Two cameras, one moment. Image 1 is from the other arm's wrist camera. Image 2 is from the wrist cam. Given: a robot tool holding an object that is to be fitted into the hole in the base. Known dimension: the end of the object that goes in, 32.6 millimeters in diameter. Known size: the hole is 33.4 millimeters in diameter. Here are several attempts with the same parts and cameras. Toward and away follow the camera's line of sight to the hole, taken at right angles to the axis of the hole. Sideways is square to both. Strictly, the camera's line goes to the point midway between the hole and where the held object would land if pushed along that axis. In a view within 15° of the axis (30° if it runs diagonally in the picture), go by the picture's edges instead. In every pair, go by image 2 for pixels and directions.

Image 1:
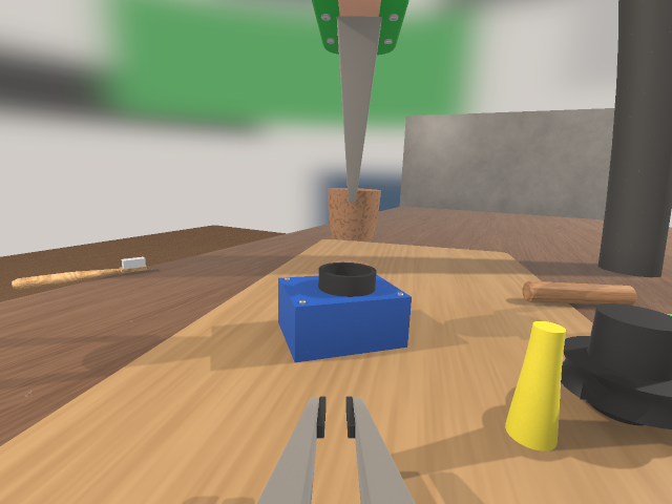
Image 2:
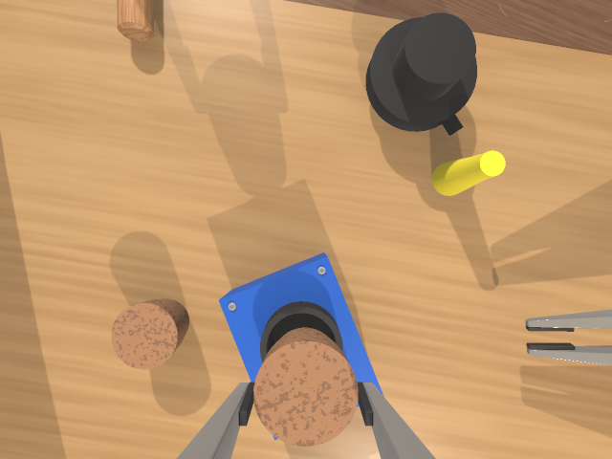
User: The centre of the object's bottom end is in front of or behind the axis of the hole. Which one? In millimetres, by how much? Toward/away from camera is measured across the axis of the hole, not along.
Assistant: In front, 2.1 mm
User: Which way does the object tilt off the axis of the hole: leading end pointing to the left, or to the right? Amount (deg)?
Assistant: 0°
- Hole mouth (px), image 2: [301, 348]

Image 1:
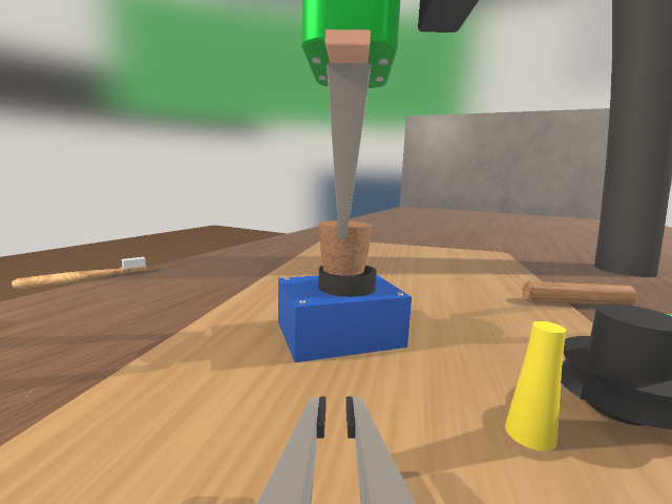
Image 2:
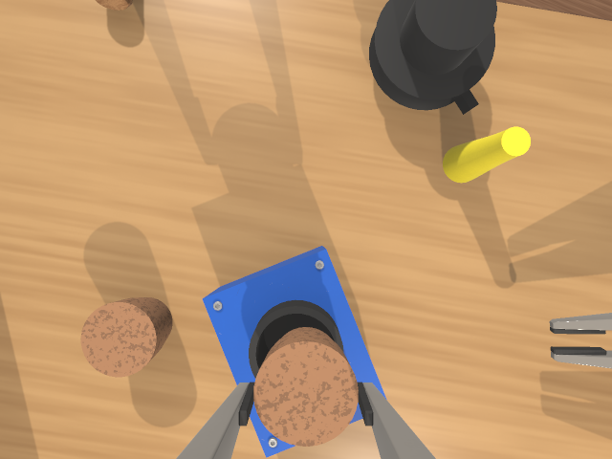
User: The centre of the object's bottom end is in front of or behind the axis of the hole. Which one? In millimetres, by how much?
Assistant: Behind, 2.4 mm
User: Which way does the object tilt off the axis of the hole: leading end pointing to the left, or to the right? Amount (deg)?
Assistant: 0°
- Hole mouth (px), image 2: [296, 353]

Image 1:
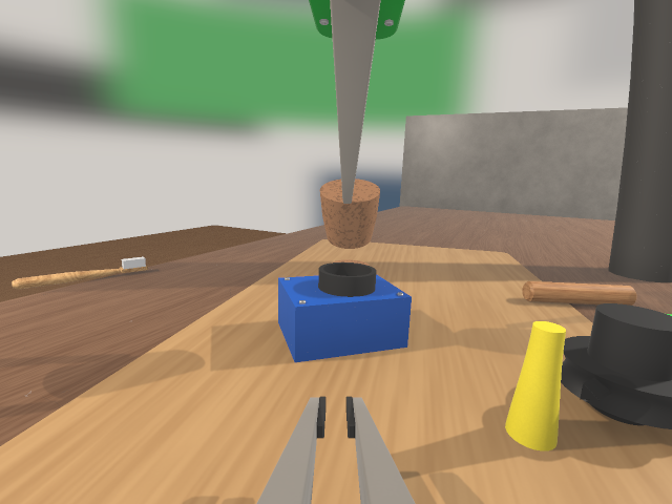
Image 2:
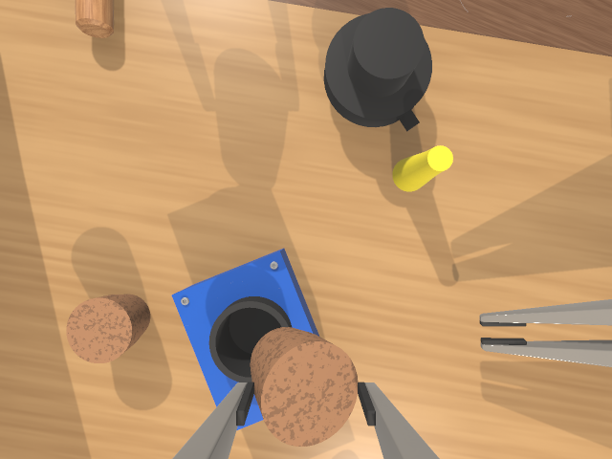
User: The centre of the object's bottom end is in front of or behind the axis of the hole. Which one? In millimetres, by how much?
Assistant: In front, 5.9 mm
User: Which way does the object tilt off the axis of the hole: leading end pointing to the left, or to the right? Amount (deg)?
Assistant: Left, 20°
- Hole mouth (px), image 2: [250, 342]

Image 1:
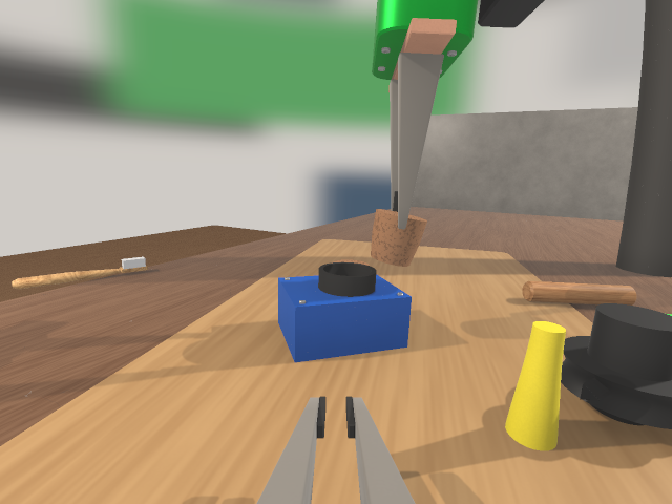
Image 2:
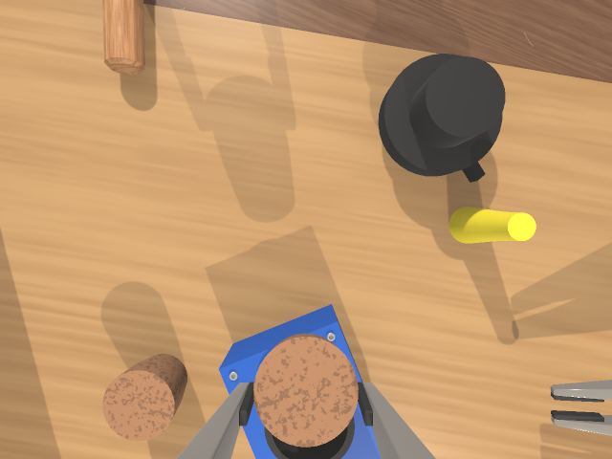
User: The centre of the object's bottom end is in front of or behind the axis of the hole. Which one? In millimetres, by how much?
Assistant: In front, 28.8 mm
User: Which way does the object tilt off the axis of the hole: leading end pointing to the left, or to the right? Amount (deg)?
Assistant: 0°
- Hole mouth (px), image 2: [309, 427]

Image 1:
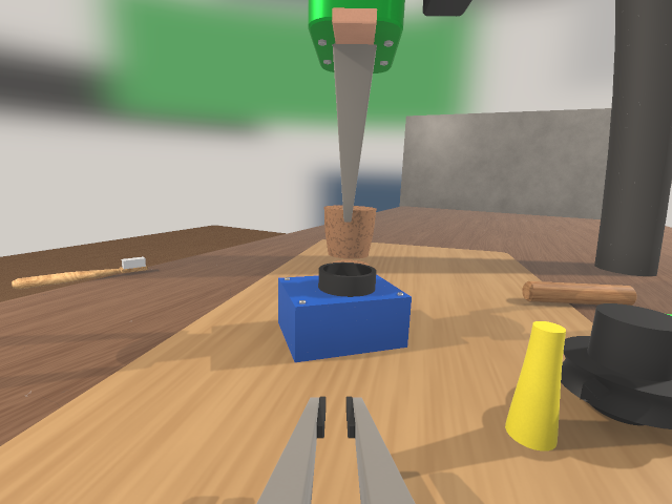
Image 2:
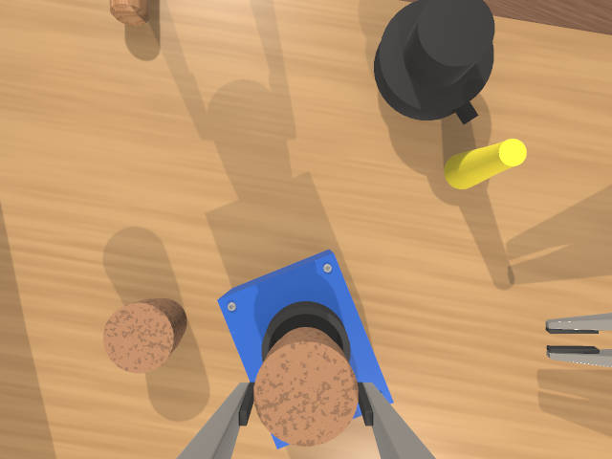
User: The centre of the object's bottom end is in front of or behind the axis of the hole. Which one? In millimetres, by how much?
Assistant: 0.0 mm
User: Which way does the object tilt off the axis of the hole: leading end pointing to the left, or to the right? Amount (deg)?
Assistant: 0°
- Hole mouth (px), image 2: [306, 351]

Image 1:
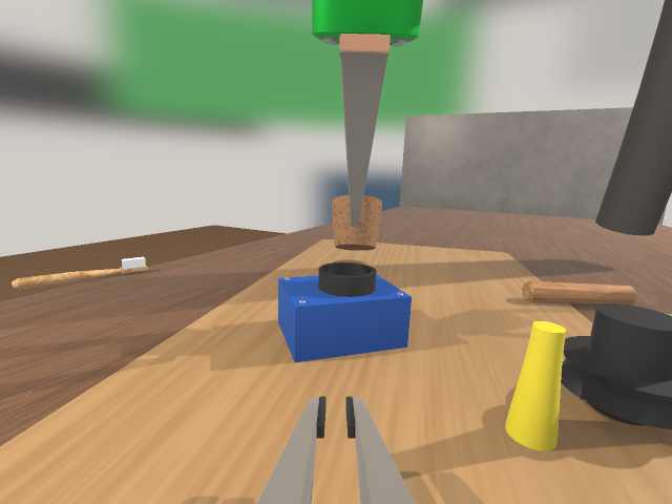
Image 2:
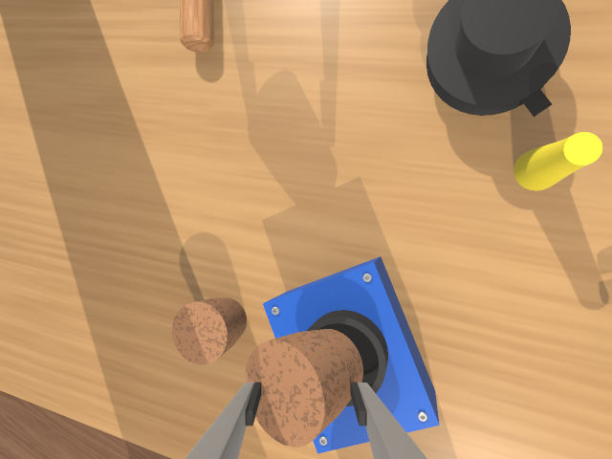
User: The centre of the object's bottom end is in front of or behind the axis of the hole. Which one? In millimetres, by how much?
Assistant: In front, 4.0 mm
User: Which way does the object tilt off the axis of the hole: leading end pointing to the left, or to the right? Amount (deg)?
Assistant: Right, 17°
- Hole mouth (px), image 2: [340, 361]
